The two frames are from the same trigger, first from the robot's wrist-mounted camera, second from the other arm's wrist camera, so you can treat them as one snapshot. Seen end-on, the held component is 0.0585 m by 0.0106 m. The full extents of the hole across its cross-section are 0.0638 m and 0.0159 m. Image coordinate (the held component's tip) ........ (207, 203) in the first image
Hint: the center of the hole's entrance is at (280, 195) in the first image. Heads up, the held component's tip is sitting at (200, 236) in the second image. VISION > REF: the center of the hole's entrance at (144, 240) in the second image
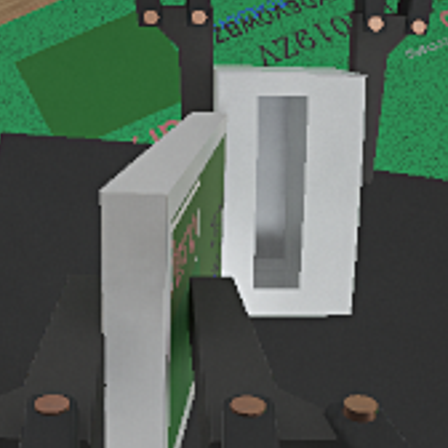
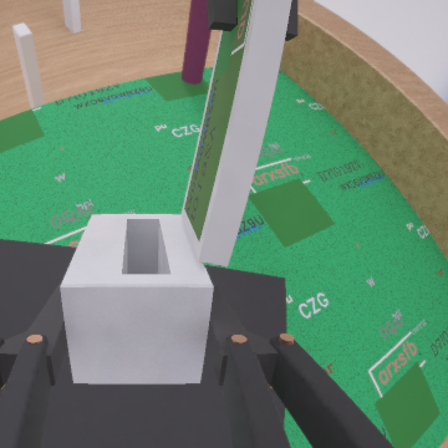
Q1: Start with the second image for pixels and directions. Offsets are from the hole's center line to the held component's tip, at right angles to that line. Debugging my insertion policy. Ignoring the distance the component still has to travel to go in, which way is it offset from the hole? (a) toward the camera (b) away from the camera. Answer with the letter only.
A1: b
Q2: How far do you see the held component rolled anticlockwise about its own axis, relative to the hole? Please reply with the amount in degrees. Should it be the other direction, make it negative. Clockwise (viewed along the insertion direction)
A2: -1
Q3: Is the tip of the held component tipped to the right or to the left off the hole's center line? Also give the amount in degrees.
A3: left, 10°
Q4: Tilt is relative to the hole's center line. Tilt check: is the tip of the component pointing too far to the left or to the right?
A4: left
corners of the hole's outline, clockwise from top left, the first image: (257, 95), (308, 96), (299, 288), (252, 289)
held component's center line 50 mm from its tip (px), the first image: (187, 249)
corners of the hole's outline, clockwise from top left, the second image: (127, 218), (159, 219), (171, 274), (121, 274)
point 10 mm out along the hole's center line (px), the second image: (144, 217)
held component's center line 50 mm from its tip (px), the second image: (228, 119)
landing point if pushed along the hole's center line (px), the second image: (199, 239)
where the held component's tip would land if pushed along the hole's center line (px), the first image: (207, 203)
